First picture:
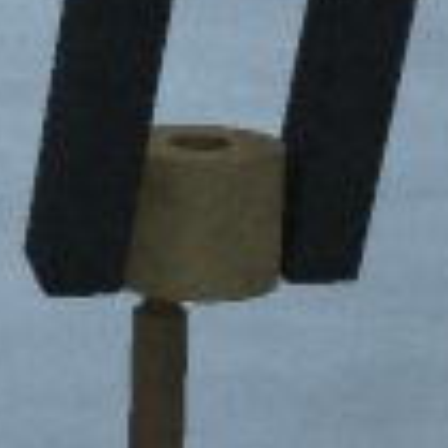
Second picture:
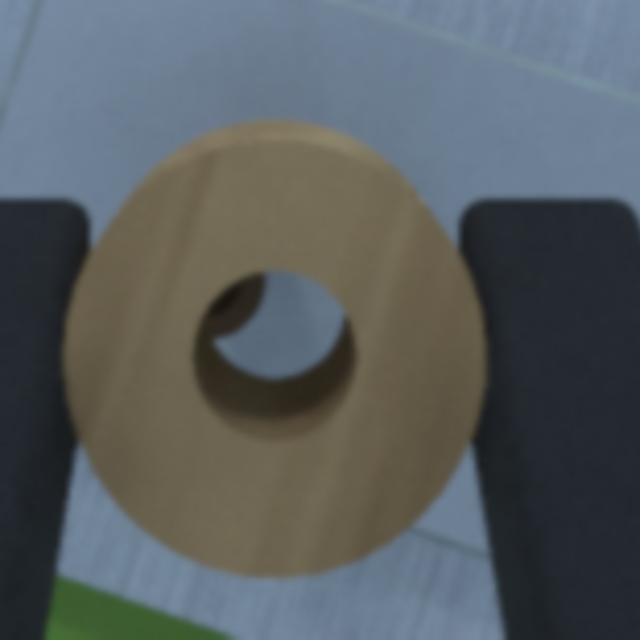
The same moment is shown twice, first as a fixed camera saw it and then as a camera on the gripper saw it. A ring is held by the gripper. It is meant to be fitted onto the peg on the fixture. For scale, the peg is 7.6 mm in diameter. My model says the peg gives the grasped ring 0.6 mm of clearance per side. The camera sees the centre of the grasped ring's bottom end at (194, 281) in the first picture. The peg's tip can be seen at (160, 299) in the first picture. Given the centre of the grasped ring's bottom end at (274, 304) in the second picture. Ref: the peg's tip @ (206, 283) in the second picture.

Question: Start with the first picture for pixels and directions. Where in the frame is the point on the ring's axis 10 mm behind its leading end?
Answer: (197, 208)

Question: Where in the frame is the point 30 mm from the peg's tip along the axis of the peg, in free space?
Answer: (168, 78)

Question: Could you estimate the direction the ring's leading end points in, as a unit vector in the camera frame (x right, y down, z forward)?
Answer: [-0.06, 0.97, 0.23]

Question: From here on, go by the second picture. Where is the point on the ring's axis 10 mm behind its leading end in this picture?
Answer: (274, 329)

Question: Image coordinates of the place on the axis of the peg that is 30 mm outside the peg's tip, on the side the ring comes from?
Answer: (181, 366)

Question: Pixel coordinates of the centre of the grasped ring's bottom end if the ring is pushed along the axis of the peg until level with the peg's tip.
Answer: (275, 298)

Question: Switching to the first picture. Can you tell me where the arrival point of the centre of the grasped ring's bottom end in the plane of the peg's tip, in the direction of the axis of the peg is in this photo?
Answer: (194, 298)

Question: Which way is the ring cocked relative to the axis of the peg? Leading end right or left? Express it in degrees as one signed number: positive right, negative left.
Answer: -0.5

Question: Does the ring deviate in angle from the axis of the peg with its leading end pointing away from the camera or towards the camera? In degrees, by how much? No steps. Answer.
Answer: 0.2° towards

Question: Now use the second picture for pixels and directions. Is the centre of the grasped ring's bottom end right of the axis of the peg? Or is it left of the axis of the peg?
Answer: Right

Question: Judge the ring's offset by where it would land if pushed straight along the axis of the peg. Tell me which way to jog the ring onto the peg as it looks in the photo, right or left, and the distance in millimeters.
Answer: Left, 4 millimeters
